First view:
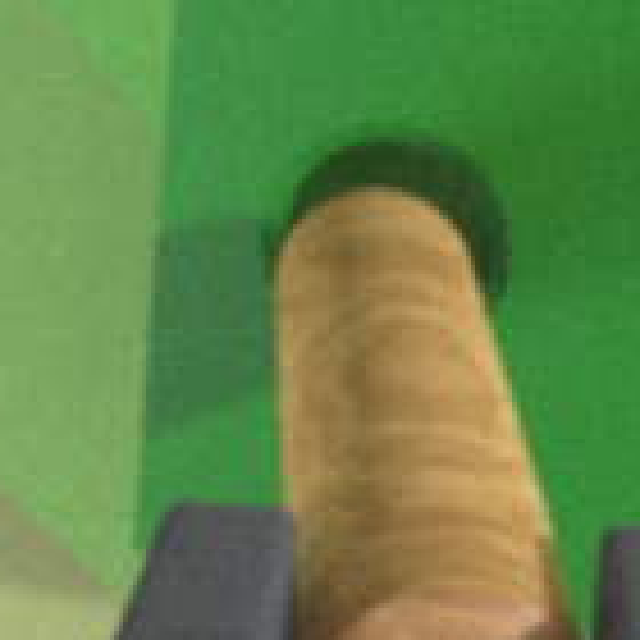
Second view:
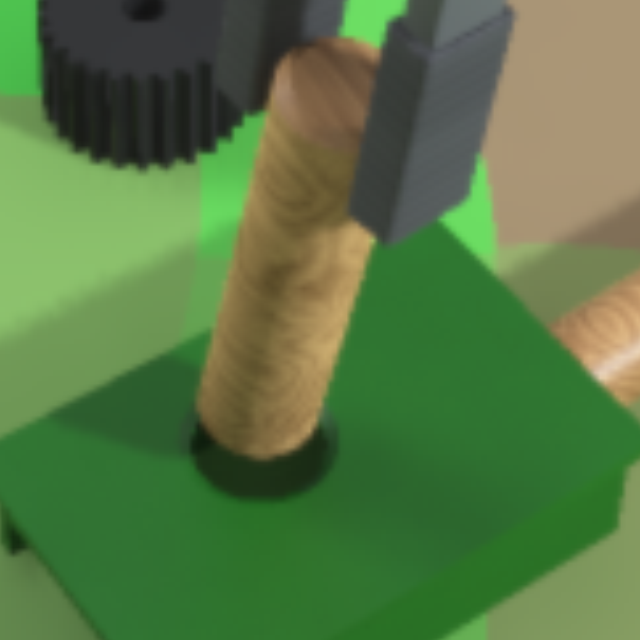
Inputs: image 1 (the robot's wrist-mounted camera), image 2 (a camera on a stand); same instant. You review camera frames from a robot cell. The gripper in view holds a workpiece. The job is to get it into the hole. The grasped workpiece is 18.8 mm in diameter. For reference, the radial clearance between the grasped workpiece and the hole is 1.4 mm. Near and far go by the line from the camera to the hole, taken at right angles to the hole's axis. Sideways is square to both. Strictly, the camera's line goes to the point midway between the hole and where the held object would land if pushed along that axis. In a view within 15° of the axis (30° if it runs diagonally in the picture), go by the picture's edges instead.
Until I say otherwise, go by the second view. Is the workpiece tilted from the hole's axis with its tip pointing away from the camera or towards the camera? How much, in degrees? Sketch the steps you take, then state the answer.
If it were straight, the workpiece would be seen about 38° from end-on
It's seen about 30° from end-on
Its rear end leans 38 - 30 = 8° towards the camera, so its tip points away from the camera
Answer: 8° away

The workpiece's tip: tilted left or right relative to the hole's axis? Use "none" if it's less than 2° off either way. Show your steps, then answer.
Tip at [257, 409]
50 mm back along its center line: [305, 235]
If it were straight, that would be at [261, 189]
The difference has a component of 44.4 px right
At about 7.04 px/mm, that's 44.4 / 7.04 = 6.3 mm
Its rear end leans asin(6.3 / 50) = 7° that way, so its tip points left
Answer: left

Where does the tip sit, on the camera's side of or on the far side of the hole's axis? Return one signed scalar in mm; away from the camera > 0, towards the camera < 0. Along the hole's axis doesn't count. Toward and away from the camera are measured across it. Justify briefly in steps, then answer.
The second view: tip at [257, 409], hole at [259, 439]
The first view: tip at [373, 279], hole at [385, 249]
Let g be the gap along the axis, d the offset away from the second view's camera, and s the offset to the right in the second view
s ≈ -0.4 mm
In the second view it looks 4.6 mm out along the axis: 0.61 g + 0.79 d = 4.6
In the first view it looks 0.2 mm across the axis (right is positive): -0.95 d + 0.3 s = 0.2
Solving: g = 8.0 mm, d = -0.3 mm
Answer: -0.3

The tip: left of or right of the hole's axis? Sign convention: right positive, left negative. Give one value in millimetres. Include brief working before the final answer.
Tip at [257, 409], hole at [259, 439]
Gap along the axis ≈ 8.0 mm
Pushed straight in, it lands at [256, 440]
Its miss has a component of 2.5 px left
Scale that way ≈ 6.36 px/mm
Offset = 2.5 / 6.36 = 0.4 mm
Answer: -0.4
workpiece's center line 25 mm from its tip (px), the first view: [389, 372]
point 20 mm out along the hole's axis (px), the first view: [355, 313]
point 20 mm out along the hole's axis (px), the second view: [260, 358]
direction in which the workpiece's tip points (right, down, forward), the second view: [-0.21, 0.62, 0.75]
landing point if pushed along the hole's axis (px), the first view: [385, 254]
